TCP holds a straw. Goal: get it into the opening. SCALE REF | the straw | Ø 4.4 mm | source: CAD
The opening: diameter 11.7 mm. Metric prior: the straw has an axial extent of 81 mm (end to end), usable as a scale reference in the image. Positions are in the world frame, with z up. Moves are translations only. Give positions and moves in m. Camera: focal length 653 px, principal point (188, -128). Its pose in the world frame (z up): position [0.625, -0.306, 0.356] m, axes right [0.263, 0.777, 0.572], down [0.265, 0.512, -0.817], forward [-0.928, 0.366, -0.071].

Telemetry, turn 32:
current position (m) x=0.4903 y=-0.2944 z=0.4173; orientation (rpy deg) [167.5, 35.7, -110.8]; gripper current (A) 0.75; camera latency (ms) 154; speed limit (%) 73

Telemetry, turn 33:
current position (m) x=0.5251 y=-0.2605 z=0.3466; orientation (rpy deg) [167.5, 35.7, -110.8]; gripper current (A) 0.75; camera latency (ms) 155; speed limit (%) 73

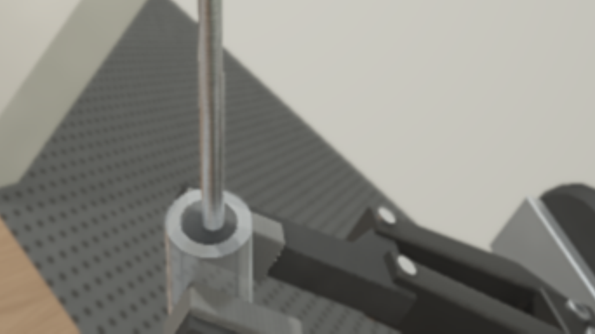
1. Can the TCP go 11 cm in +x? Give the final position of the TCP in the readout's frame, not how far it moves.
x=0.6351 y=-0.2605 z=0.3466
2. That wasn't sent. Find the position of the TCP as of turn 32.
x=0.4903 y=-0.2944 z=0.4173
